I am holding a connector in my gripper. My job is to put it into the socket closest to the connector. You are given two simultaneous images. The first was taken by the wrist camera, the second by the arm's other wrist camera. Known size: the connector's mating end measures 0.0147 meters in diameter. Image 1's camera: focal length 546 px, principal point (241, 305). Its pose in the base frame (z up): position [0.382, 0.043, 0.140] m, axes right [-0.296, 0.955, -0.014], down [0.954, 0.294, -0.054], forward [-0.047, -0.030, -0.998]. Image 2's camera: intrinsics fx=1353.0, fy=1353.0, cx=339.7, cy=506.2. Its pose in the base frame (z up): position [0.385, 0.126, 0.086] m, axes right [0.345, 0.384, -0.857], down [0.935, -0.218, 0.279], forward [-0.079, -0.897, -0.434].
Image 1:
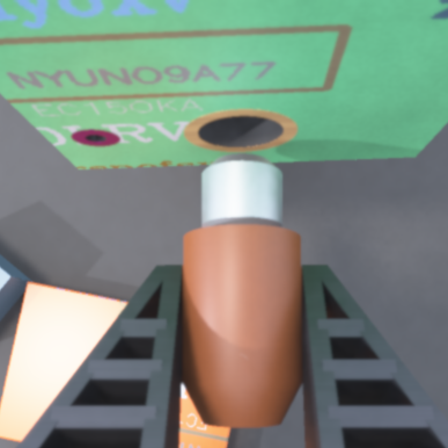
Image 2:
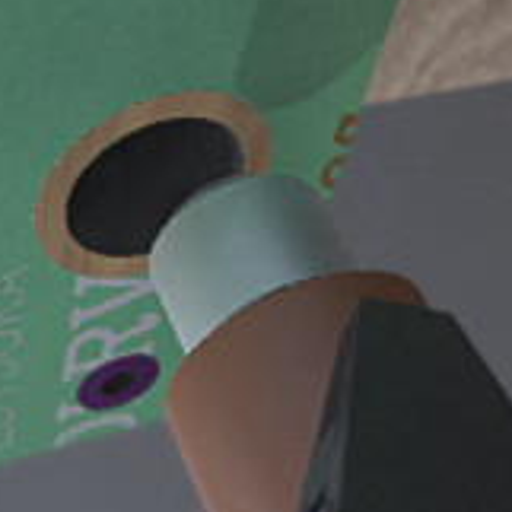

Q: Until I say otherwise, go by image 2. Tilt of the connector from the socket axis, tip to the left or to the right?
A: right

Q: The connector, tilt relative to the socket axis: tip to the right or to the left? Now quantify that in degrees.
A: right, 3.2 degrees

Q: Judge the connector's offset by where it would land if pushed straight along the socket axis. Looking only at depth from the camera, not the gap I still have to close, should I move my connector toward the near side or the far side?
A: Toward the near side.

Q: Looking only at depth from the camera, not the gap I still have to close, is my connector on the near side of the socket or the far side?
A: It's on the far side.

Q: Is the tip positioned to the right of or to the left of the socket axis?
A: right

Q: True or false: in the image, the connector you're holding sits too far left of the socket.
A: False

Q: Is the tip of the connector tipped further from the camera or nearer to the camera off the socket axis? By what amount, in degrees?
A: nearer, 0.3 degrees
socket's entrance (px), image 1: (240, 132)
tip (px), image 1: (242, 163)
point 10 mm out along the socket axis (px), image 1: (242, 188)
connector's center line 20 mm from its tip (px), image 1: (242, 271)
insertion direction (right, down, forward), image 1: [-0.03, -1.00, 0.05]
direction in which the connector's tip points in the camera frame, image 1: [0.00, -1.00, 0.10]
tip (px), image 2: (227, 219)
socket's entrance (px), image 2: (156, 190)
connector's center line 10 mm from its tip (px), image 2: (276, 320)
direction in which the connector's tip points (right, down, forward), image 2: [-0.40, -0.84, 0.36]
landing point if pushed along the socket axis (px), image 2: (205, 180)
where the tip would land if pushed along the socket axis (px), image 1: (241, 141)
